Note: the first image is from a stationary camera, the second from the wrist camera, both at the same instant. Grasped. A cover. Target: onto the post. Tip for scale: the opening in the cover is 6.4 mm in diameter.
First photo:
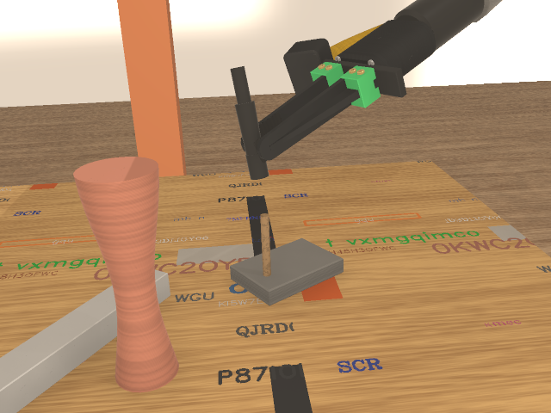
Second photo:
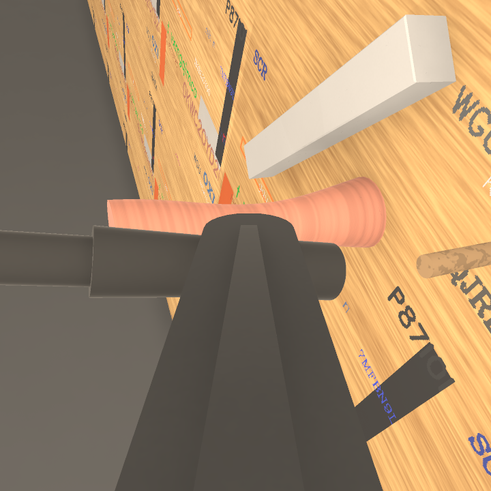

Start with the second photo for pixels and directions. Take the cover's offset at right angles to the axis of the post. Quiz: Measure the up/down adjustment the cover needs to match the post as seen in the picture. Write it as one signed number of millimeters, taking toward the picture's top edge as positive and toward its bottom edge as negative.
-3.1 mm

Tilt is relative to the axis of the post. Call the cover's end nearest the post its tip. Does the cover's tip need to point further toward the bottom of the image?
No

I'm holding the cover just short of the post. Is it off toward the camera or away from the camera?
It's off toward the camera.

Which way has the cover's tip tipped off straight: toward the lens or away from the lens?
Away from the lens, by 3°.

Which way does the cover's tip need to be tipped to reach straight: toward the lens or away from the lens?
Toward the lens, by 3°.

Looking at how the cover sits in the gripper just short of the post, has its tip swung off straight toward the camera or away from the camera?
Its tip has swung 3° away from the camera.
